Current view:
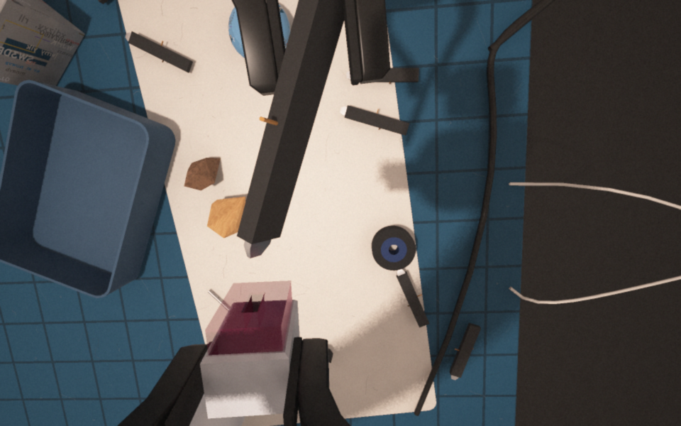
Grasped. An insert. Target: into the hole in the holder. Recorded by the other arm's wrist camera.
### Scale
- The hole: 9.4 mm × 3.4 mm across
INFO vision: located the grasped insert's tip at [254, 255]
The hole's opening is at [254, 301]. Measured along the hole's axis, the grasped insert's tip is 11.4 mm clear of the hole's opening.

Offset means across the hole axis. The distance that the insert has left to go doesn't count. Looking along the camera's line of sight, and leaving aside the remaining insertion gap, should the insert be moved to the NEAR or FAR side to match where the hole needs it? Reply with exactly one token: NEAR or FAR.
NEAR

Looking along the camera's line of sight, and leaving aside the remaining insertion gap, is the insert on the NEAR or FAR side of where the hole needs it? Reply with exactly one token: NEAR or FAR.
FAR

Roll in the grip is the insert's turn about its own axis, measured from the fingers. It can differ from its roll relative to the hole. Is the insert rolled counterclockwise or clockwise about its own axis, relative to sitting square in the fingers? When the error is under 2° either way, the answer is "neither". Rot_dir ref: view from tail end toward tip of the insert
Clockwise

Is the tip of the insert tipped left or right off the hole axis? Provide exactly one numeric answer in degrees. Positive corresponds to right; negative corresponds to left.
-19

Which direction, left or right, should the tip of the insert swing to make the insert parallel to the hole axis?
Right

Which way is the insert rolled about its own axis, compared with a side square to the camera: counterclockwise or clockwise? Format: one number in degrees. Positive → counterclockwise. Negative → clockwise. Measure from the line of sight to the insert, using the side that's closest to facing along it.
-36

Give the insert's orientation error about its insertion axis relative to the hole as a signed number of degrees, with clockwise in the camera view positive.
30°

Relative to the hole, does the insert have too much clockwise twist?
Yes.
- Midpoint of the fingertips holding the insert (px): [321, 87]
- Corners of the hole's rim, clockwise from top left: [251, 293], [263, 292], [256, 311], [243, 311]
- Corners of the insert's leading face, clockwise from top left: [247, 256], [257, 253], [261, 255], [250, 258]
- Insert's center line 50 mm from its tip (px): [306, 67]
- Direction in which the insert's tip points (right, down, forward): [-0.31, 0.93, 0.21]
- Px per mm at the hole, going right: 3.9
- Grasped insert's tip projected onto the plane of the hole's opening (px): [257, 294]
